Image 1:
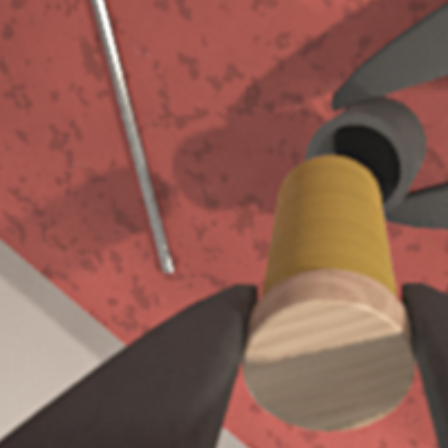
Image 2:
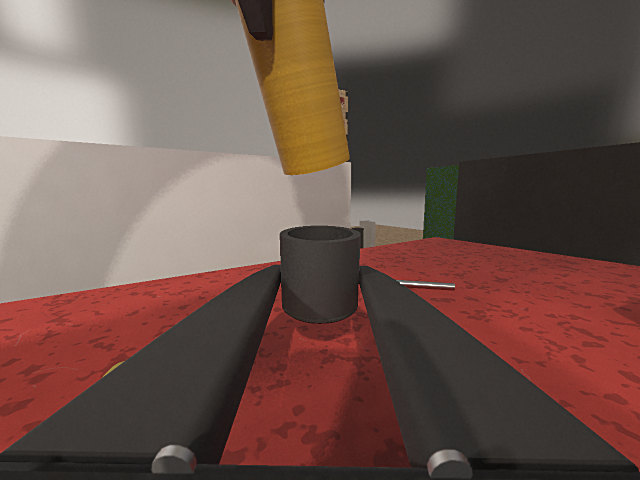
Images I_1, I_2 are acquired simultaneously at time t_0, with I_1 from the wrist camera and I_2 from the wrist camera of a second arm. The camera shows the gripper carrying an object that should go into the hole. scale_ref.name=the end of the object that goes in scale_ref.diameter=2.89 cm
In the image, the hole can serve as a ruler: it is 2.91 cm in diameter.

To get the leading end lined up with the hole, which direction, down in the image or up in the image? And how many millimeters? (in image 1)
Up, 2.2 mm
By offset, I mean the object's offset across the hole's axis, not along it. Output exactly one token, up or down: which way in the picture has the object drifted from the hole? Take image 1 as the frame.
down
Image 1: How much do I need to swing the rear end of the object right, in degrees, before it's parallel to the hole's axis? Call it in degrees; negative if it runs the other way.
-16
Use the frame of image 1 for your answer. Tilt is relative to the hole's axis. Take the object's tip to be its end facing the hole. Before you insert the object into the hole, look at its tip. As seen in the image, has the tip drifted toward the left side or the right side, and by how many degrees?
The left side, 16 degrees
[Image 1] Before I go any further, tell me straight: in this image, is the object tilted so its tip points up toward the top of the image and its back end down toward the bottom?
Yes
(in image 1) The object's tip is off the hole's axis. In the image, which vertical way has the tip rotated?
Up
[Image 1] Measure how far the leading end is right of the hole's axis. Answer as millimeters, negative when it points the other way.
-0.8
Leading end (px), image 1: [329, 203]
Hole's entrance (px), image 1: [357, 168]
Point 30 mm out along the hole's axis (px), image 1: [331, 196]
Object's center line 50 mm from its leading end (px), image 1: [329, 311]
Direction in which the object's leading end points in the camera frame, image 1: [-0.01, -0.48, 0.88]
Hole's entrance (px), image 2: [320, 232]
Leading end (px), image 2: [316, 164]
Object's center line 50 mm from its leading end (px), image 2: [284, 21]
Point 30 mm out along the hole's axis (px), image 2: [320, 163]
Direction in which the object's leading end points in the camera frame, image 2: [0.22, 0.88, 0.43]
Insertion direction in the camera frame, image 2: [0.00, 0.97, 0.23]
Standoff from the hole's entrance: 29.4 mm
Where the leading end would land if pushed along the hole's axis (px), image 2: [316, 232]
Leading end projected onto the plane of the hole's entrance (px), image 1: [354, 174]
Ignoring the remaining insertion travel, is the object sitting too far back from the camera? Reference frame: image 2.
Yes.
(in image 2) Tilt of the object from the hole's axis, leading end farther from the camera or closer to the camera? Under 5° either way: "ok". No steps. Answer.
Farther
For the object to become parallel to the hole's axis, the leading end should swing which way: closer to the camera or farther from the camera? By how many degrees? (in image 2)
Closer, 13°
